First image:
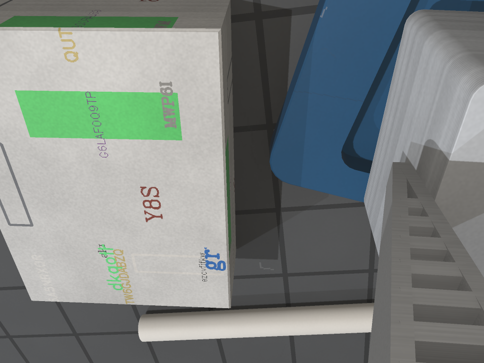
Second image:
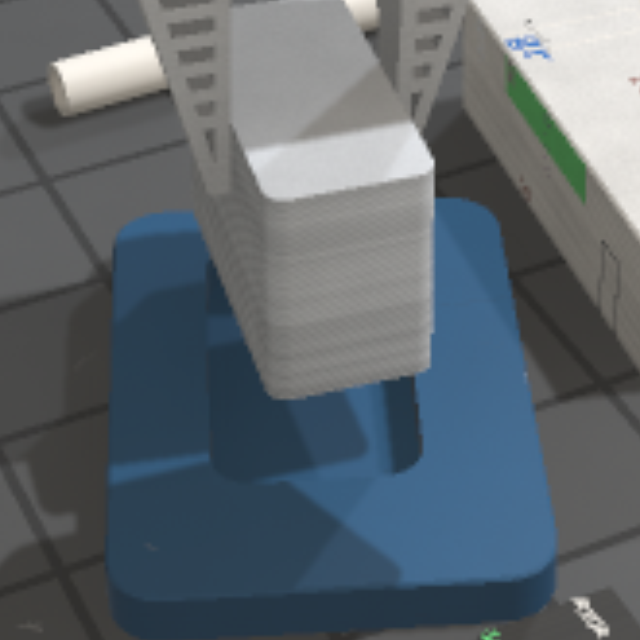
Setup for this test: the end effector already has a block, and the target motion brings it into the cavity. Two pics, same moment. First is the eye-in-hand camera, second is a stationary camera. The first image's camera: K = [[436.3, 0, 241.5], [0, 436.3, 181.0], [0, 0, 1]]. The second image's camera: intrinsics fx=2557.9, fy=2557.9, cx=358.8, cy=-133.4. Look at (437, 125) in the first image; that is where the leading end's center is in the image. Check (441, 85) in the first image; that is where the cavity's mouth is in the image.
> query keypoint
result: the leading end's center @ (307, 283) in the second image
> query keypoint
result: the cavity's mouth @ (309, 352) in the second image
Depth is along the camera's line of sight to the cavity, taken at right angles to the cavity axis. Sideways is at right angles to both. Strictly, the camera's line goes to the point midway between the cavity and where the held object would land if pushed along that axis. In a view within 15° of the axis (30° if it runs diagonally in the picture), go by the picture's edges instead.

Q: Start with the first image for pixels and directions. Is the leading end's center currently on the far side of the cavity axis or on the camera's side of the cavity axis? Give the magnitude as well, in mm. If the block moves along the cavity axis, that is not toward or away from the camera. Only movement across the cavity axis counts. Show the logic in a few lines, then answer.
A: The first image: leading end at (437, 125), cavity at (441, 85)
The second image: leading end at (307, 283), cavity at (309, 352)
Let g be the gap along the axis, d the offset away from the first image's camera, and s the offset to the right in the first image
s ≈ -6.5 mm
In the first image it looks 7.9 mm out along the axis: 0.51 g + 0.86 d + 0.04 s = 7.9
In the second image it looks 12.2 mm out along the axis: 0.76 g + 0.33 d - 0.55 s = 12.2
Solving: g = 9.7 mm, d = 3.7 mm
=> Far side, 3.7 mm
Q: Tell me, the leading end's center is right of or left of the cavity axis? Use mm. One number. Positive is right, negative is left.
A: -6.5
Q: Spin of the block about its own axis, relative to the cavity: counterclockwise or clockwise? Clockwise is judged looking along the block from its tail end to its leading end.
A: Counterclockwise
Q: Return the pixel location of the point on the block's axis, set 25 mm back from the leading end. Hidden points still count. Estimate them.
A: (472, 179)
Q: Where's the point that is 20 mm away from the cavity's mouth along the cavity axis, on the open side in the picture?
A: (468, 119)
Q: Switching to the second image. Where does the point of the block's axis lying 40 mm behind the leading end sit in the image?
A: (305, 98)
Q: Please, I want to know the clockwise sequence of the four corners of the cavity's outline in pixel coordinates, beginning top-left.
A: (204, 245), (396, 235), (426, 473), (210, 485)
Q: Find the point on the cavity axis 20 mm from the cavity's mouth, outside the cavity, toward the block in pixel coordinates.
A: (306, 263)
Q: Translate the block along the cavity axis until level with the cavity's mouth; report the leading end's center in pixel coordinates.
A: (308, 325)
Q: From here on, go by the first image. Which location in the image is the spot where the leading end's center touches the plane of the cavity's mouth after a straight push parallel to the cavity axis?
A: (426, 109)
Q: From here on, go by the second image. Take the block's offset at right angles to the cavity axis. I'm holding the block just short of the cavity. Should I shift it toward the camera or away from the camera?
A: I should shift it toward the camera.
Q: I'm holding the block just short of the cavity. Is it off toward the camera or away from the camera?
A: It's off away from the camera.
